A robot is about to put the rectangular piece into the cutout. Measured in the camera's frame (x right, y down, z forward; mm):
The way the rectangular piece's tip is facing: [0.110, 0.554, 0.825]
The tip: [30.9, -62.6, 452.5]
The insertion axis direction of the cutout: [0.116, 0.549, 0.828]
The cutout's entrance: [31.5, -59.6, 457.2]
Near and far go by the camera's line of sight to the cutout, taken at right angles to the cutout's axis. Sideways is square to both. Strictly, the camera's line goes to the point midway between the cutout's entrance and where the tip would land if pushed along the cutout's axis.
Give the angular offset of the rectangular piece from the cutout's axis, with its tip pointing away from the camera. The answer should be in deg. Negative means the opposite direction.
0
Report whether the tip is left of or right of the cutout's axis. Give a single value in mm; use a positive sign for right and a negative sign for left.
0
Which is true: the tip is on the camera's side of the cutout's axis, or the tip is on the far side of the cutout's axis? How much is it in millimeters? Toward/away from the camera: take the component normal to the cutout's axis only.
0 mm
